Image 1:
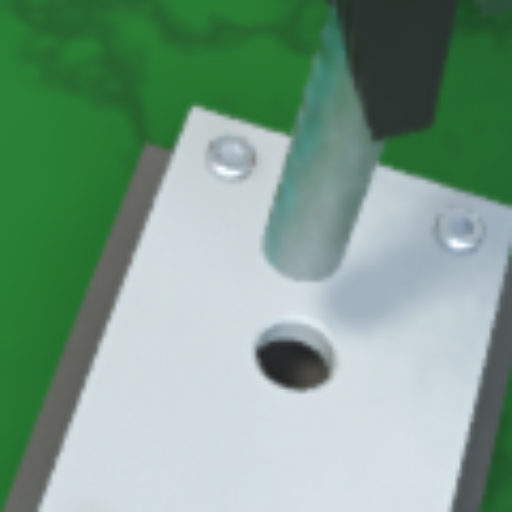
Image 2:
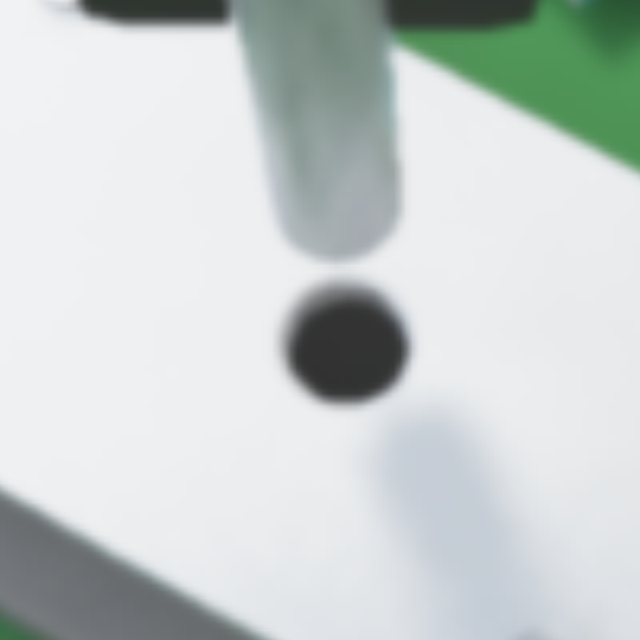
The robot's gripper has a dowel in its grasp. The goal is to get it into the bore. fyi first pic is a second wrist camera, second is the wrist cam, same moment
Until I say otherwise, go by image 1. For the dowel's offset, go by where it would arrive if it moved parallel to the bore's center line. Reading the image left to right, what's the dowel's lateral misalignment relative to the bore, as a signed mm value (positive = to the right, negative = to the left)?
-2.3 mm
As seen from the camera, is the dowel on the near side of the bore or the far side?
near
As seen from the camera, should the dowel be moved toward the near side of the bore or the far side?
far
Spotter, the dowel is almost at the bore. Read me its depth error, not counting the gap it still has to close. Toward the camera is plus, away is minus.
+1.4 mm
